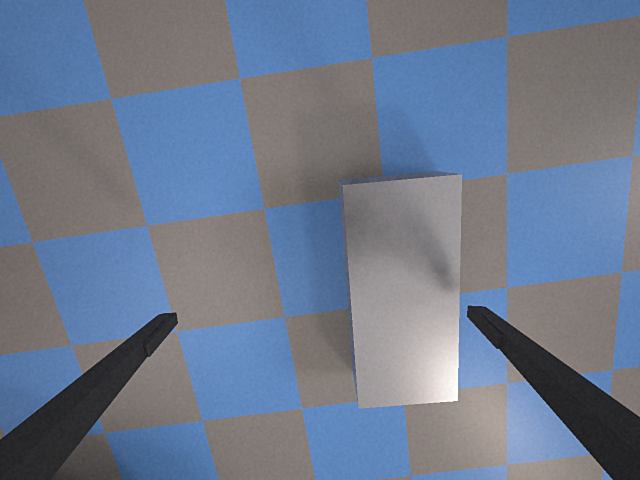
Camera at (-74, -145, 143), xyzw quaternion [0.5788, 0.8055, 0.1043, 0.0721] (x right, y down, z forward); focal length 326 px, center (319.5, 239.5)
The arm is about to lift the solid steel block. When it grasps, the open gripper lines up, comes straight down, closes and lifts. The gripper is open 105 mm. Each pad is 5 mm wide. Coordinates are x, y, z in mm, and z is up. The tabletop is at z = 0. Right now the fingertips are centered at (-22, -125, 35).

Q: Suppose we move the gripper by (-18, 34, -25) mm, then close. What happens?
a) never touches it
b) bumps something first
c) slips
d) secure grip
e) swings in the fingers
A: d
